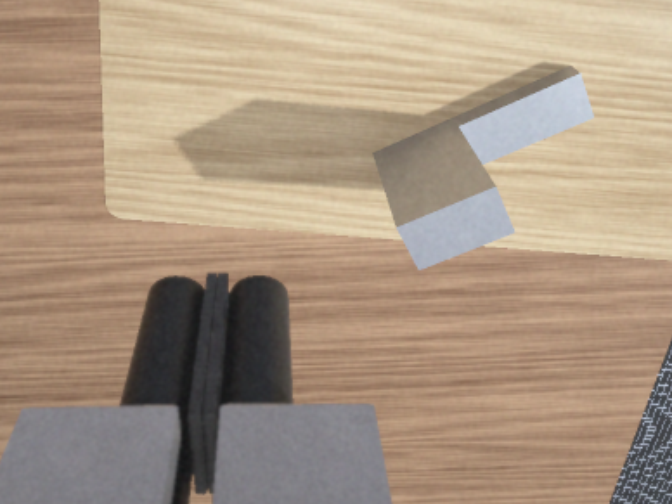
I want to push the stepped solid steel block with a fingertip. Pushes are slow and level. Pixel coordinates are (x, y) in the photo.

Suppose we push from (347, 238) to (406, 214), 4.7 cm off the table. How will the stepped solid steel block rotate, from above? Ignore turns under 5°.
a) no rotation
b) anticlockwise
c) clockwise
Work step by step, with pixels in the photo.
In the photo, it goes mostly right.
The center of mass is at (452, 175). Projected to the push's height, it's at (461, 191).
The push's line passes through the center of mass.
Pushing right, through the center of mass, slides it with almost no turn.
Answer: a
